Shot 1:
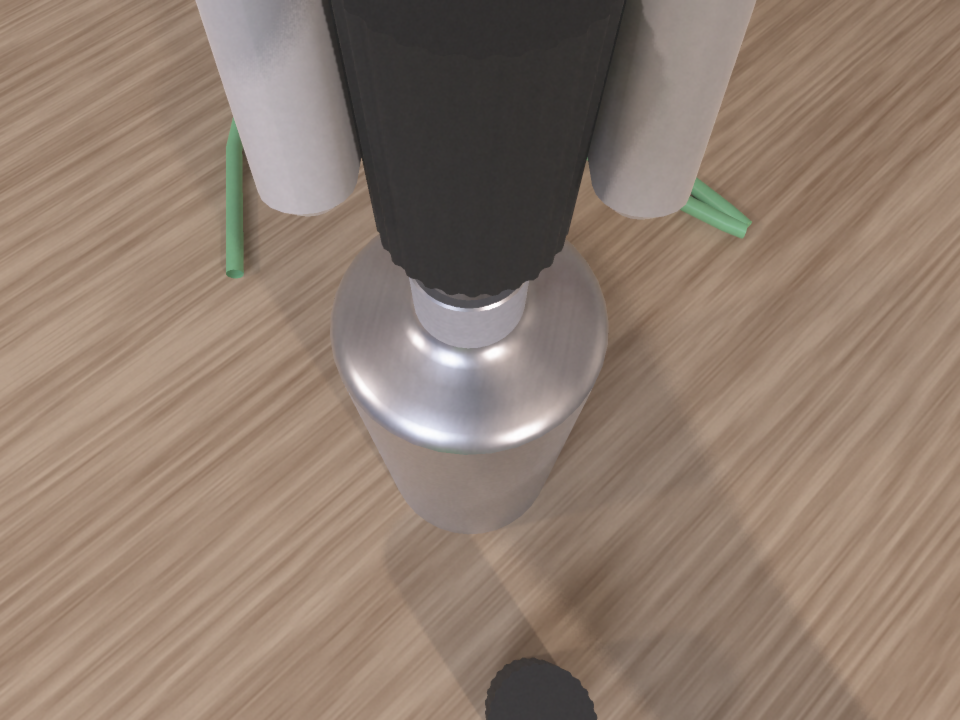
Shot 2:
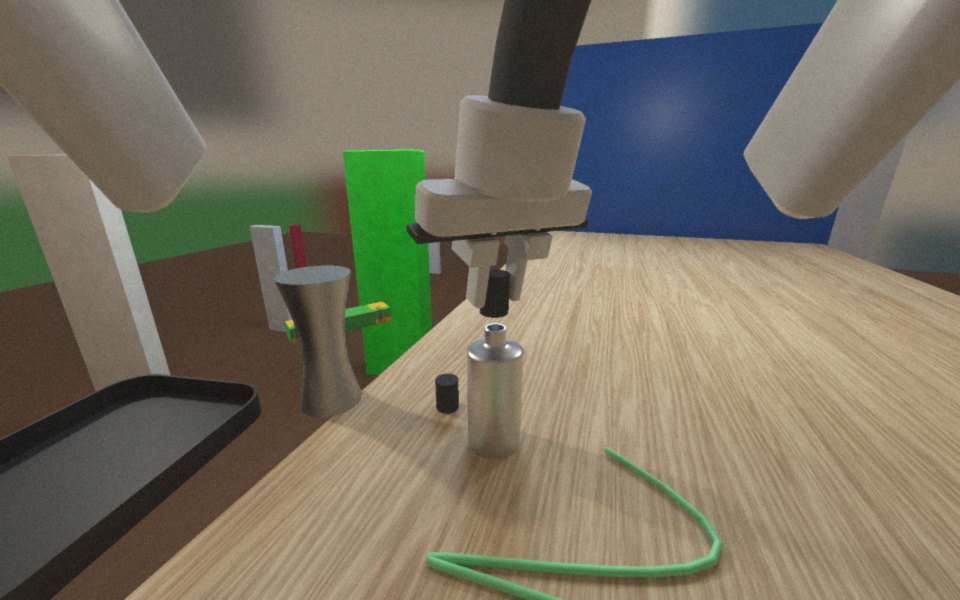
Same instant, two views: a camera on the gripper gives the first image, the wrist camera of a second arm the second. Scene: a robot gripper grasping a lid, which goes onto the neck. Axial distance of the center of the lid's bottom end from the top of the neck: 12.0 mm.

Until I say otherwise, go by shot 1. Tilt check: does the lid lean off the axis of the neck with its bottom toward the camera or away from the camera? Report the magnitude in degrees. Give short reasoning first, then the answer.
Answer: Bottom at [473, 212]
20 mm back along its center line: [475, 71]
If it were straight, that would be at [473, 75]
The difference has a component of 3.7 px away from the camera
At about 8.66 px/mm, that's 3.7 / 8.66 = 0.4 mm
Its top leans asin(0.4 / 20) = 1° that way, so its bottom points toward the camera
=> toward, 1°
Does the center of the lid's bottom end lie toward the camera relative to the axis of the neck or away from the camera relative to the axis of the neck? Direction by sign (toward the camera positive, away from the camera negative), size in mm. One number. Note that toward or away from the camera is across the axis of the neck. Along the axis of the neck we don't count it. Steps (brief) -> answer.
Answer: Shot 1: bottom at [473, 212], neck at [469, 254]
Shot 2: bottom at [494, 312], neck at [495, 327]
Let g be the gap along the axis, d the offset away from shot 1's camera, and s the offset to the right in shot 1
s ≈ 0.5 mm
In shot 1 it looks 4.8 mm out along the axis: 0.53 g + 0.85 d = 4.8
In shot 2 it looks 11.6 mm out along the axis: 0.92 g - 0.34 d - 0.21 s = 11.6
Solving: g = 12.0 mm, d = -1.9 mm
=> 1.9
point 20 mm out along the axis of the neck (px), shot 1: [468, 152]
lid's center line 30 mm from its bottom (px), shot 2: [494, 274]
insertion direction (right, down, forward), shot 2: [0.00, 0.94, 0.33]
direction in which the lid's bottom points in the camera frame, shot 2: [0.00, 0.94, 0.35]
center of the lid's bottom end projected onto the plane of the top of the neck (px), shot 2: [493, 326]
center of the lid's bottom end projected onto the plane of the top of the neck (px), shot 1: [472, 266]
